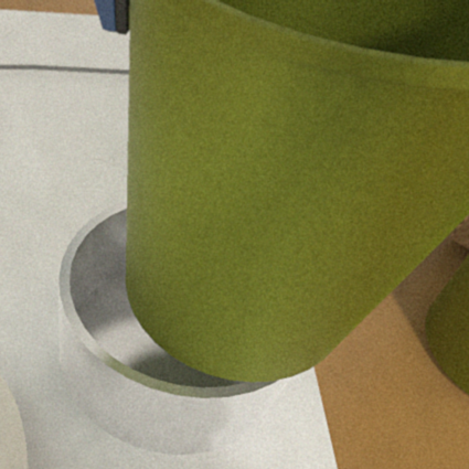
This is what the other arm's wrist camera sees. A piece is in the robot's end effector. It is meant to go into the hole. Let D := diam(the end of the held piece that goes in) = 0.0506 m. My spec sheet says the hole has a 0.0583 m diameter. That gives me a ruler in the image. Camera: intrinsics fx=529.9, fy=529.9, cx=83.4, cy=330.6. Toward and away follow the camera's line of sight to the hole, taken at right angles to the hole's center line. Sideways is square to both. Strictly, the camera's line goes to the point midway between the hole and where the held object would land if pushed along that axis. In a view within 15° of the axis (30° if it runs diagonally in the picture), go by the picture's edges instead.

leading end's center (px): (233, 287)
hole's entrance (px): (188, 282)
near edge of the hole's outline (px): (151, 377)
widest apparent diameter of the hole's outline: 244 px
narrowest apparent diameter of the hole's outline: 181 px
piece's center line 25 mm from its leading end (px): (267, 204)
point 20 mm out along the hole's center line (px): (207, 221)
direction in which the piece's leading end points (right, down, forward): [-0.03, 0.57, 0.82]
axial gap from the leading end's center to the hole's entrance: 4.0 mm
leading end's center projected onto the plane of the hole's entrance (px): (229, 297)
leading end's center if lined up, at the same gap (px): (192, 271)
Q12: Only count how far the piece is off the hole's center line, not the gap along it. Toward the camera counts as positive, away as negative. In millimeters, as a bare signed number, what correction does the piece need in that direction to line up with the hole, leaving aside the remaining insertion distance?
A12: -0.7
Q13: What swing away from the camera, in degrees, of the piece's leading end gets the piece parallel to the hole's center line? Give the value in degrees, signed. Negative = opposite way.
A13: 0.0
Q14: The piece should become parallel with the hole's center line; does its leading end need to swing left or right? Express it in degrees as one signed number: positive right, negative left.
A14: -0.3
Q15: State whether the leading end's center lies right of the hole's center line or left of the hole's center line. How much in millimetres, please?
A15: 10.3 mm right
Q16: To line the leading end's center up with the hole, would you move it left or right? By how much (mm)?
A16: 10.3 mm left
